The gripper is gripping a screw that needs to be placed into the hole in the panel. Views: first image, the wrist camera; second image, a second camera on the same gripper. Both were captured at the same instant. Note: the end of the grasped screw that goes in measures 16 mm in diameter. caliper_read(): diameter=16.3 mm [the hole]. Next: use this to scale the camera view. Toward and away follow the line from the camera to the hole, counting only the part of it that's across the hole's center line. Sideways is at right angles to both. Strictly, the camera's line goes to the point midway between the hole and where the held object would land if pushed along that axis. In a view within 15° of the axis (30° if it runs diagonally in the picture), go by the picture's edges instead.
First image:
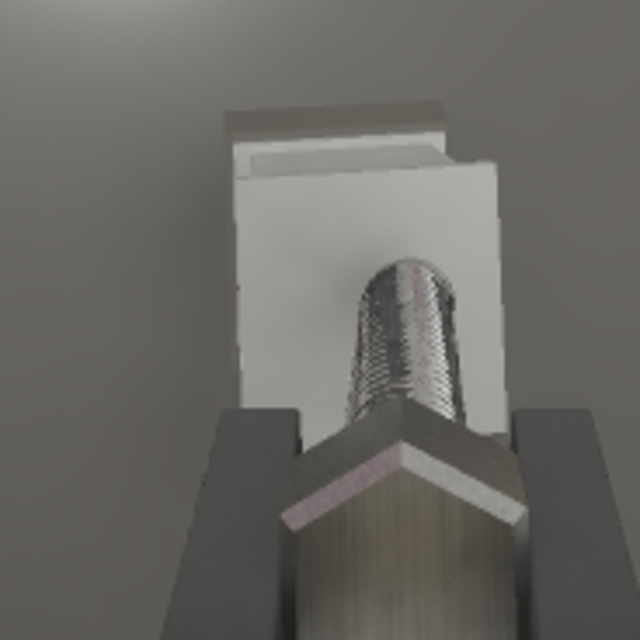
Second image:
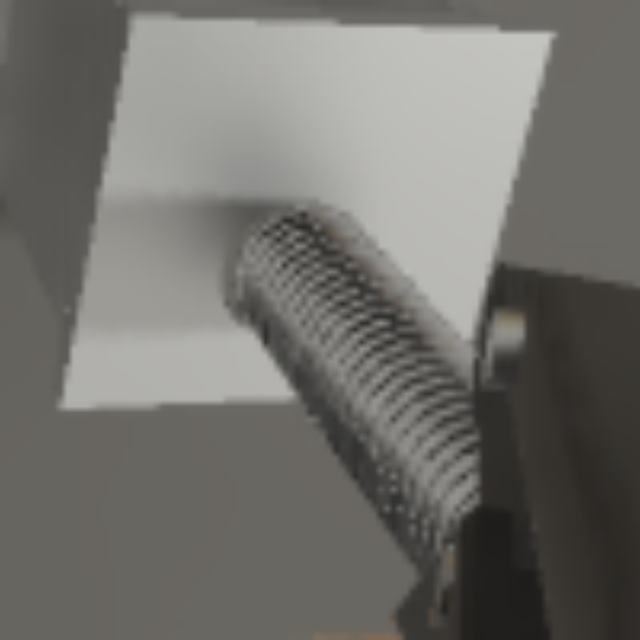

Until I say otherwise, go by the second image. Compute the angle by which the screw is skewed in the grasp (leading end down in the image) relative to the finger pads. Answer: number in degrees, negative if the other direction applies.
0.0
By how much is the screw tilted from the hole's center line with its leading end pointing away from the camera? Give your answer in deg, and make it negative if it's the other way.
10.0
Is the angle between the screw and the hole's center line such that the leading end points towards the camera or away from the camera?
away
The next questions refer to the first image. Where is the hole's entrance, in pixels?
(408, 306)
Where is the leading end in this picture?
(405, 307)
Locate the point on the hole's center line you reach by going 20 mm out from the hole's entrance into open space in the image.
(429, 340)
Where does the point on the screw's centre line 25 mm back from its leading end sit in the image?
(405, 367)
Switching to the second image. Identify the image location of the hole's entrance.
(294, 270)
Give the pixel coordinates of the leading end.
(305, 272)
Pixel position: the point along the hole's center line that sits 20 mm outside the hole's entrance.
(364, 377)
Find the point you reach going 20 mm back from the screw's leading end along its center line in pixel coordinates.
(367, 352)
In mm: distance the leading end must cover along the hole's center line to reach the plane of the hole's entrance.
2 mm
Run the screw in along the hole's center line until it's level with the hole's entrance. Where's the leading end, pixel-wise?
(299, 263)
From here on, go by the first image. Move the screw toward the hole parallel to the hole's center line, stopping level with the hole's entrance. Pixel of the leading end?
(404, 304)
